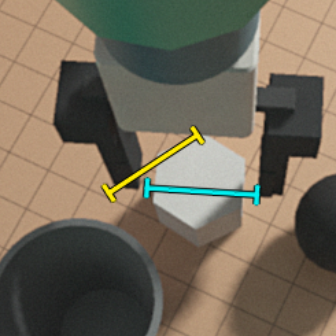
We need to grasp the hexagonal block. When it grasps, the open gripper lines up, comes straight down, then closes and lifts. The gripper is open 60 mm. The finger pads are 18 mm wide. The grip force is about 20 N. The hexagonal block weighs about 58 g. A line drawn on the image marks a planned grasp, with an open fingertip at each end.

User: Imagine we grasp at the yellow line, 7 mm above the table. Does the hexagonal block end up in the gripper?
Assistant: No
